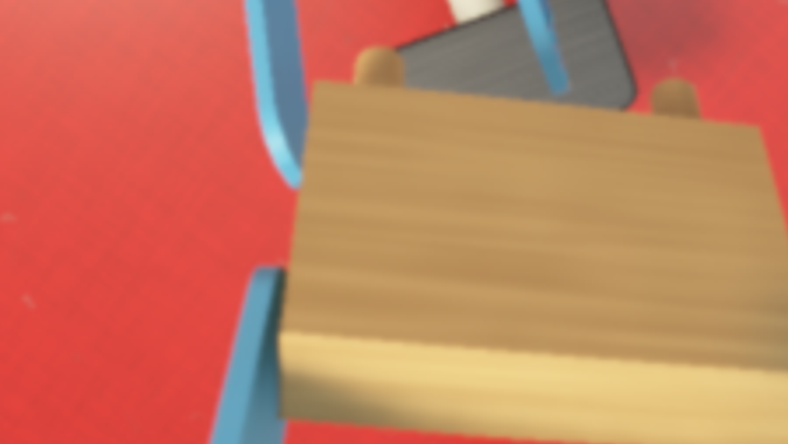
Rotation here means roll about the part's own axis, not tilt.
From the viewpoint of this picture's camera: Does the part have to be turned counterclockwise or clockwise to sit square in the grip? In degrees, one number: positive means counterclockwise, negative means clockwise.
+10
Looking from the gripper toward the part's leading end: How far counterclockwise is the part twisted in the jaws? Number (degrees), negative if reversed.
-10
